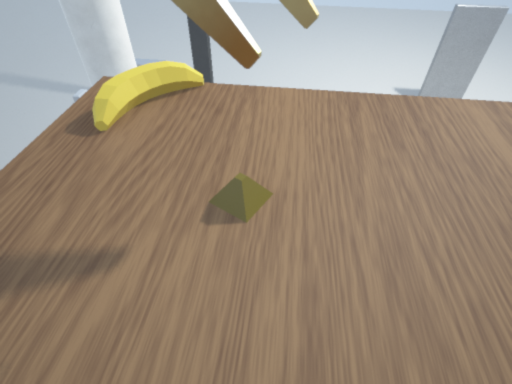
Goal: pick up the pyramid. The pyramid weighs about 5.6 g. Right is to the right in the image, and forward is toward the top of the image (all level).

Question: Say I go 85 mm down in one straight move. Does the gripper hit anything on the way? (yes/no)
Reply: yes
